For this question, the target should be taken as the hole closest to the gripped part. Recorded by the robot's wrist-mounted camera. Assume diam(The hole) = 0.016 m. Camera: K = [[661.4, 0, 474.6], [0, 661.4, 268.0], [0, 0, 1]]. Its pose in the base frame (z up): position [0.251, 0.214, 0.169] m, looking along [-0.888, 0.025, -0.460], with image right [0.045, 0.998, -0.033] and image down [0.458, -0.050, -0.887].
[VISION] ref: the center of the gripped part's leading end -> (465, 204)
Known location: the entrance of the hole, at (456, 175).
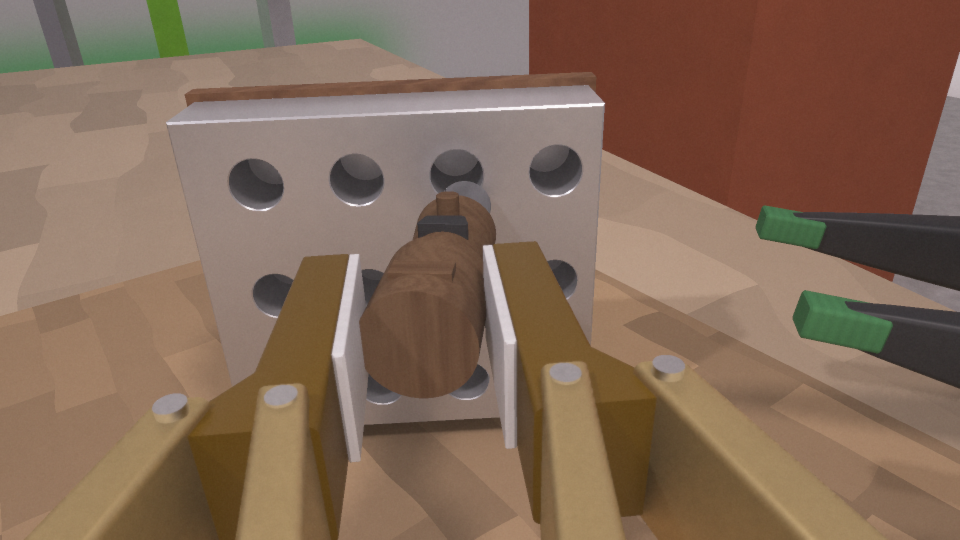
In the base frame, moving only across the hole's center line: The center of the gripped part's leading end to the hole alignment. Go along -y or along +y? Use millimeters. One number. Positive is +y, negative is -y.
-2.3
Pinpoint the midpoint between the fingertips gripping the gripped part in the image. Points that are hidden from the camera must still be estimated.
(425, 297)
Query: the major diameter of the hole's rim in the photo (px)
53 px
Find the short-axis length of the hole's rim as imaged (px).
50 px
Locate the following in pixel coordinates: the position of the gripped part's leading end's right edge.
(489, 204)
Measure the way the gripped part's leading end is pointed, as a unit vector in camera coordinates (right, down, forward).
[0.11, -0.43, 0.90]
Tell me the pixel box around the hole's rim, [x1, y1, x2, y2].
[430, 150, 483, 200]
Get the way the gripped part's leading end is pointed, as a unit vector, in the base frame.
[-0.99, 0.15, -0.03]
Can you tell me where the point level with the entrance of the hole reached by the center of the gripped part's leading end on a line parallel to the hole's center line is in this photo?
(465, 202)
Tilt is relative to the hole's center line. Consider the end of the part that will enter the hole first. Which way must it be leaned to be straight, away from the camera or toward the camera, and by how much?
Toward the camera, 2°
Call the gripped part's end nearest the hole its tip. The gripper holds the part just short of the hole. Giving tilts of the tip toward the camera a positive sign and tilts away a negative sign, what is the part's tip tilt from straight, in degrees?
-2°
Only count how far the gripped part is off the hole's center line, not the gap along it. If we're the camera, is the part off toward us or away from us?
away from us
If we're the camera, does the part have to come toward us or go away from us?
toward us
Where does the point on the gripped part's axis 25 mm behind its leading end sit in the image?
(454, 236)
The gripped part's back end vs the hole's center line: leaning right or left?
left
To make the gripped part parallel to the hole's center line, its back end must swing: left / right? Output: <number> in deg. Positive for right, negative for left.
9
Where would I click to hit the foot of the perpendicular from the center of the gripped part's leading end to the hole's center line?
(456, 177)
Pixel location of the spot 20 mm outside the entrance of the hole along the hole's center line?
(458, 200)
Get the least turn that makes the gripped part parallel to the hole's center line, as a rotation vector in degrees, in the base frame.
[0, 2, 9]
